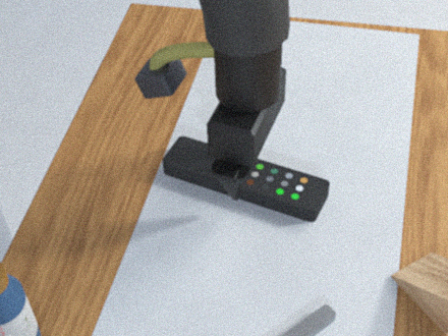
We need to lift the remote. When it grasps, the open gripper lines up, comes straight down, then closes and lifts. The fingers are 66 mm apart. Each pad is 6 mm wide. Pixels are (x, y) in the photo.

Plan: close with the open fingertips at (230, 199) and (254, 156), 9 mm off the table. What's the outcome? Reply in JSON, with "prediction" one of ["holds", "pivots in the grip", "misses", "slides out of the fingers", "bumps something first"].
{"prediction": "holds"}
